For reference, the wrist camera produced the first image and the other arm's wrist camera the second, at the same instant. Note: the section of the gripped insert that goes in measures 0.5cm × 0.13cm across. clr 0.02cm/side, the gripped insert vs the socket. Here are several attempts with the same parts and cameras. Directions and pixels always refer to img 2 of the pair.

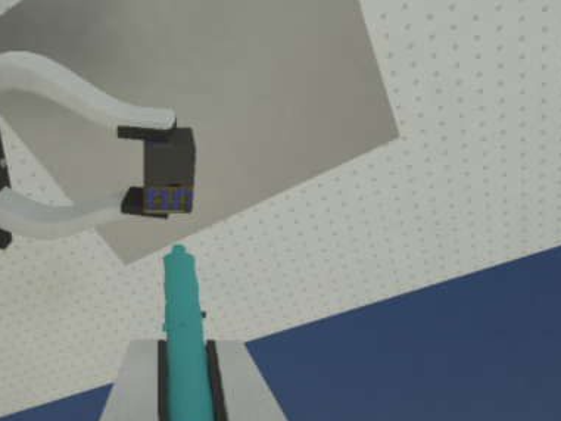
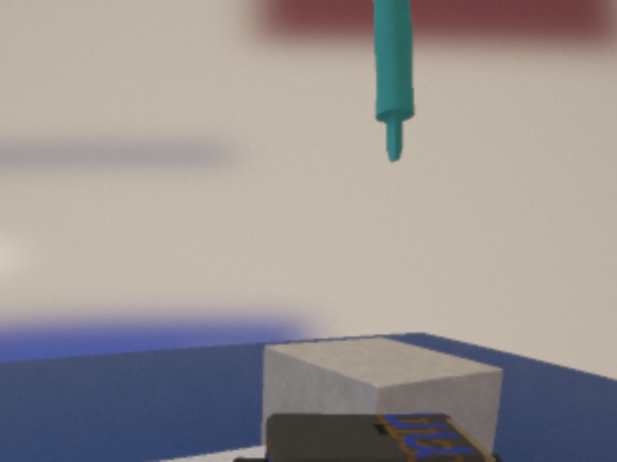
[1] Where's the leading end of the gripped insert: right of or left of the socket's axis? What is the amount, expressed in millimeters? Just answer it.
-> 0.0 mm
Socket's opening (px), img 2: (381, 429)

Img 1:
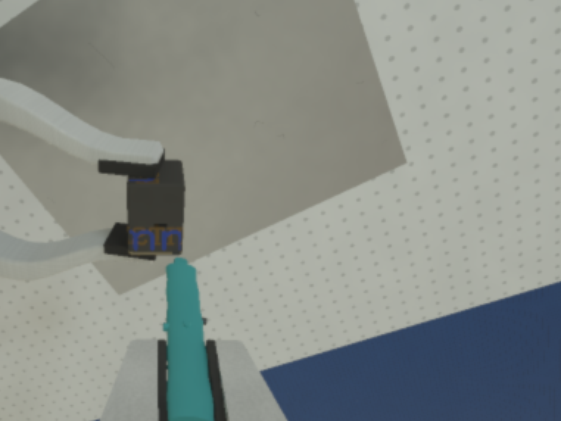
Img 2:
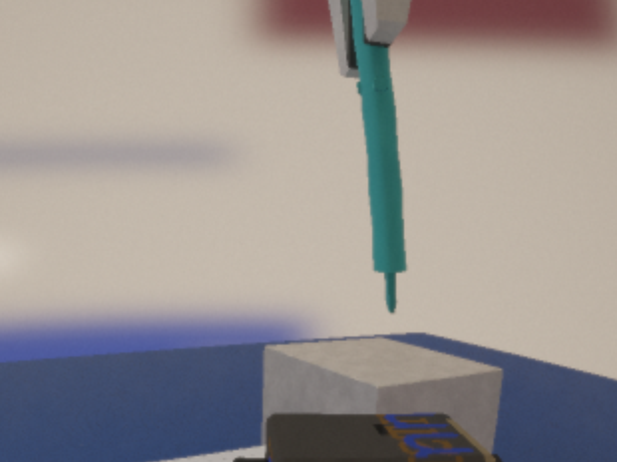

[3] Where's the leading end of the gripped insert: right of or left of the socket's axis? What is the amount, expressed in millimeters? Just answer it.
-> 0.2 mm right
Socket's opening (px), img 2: (381, 429)

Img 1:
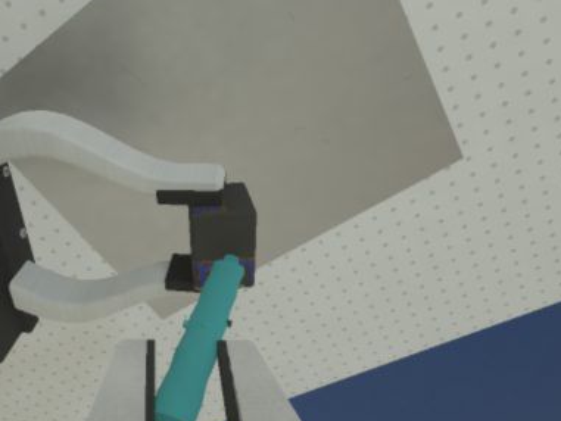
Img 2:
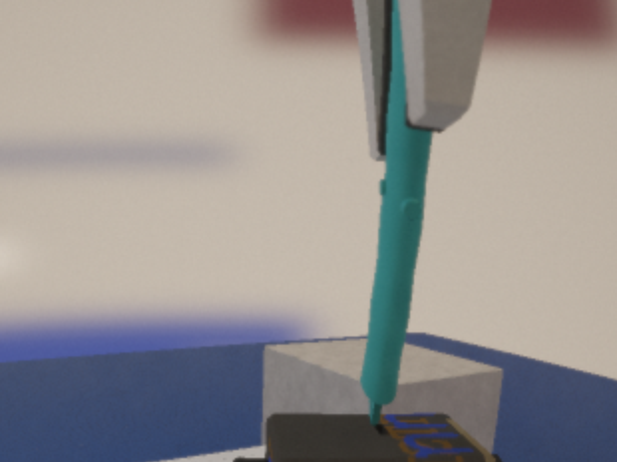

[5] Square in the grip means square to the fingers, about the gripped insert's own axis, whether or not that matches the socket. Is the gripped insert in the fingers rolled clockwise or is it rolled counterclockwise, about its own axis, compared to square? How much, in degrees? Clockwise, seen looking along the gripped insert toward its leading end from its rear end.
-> 0 degrees

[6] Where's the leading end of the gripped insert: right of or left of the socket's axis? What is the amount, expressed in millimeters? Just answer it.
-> 1.6 mm left
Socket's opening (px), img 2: (381, 429)

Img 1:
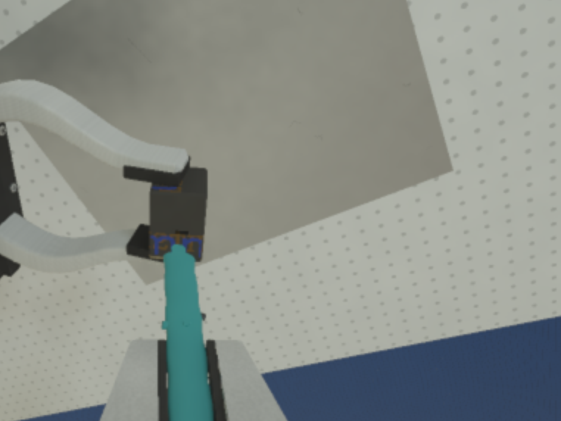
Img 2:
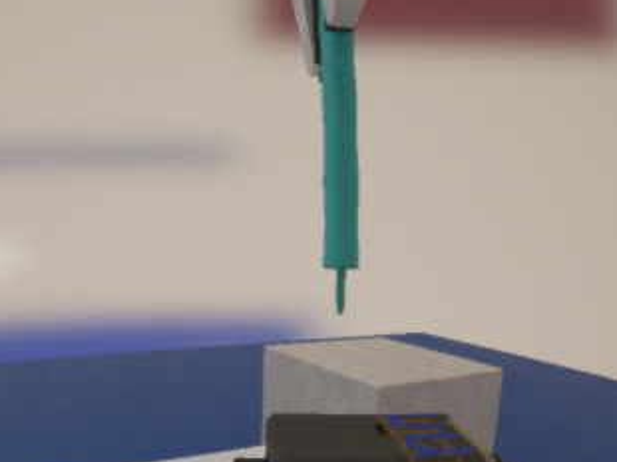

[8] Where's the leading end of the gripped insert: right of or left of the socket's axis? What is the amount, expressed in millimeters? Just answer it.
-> 7.9 mm left
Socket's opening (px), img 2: (381, 429)

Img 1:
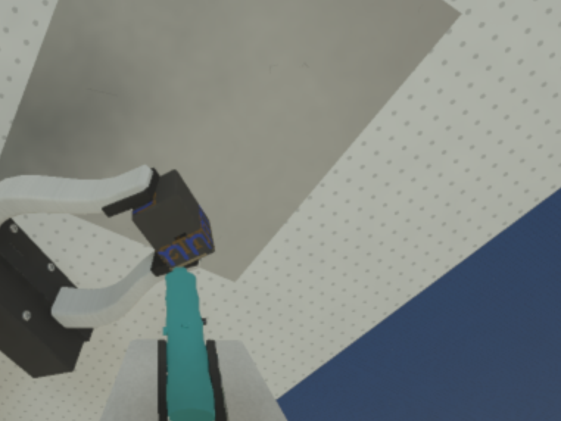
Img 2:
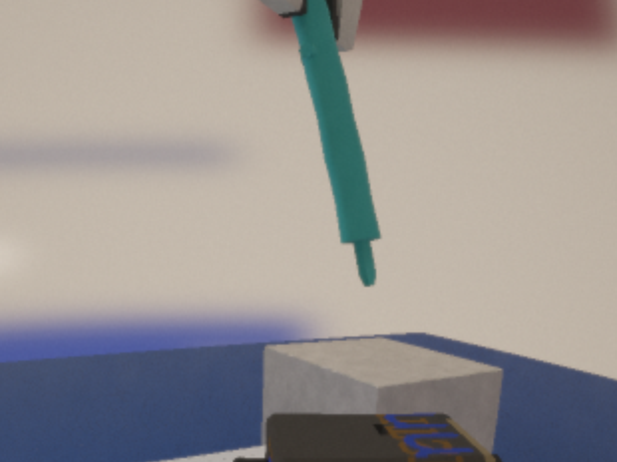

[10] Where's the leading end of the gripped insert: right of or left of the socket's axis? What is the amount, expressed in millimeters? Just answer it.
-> 3.4 mm left
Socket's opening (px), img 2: (381, 429)

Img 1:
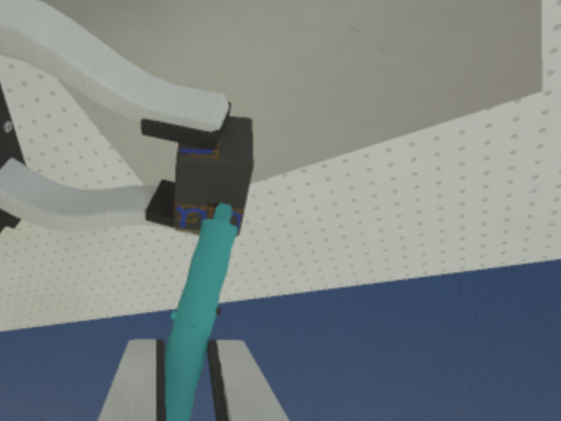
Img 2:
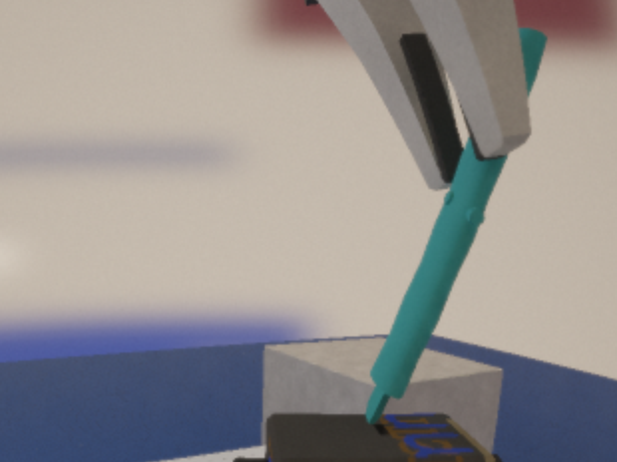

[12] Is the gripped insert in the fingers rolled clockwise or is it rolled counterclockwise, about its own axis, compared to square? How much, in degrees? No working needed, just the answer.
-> 5 degrees counterclockwise

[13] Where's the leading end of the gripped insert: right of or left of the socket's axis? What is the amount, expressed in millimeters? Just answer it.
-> 2.2 mm left
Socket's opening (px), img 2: (381, 429)
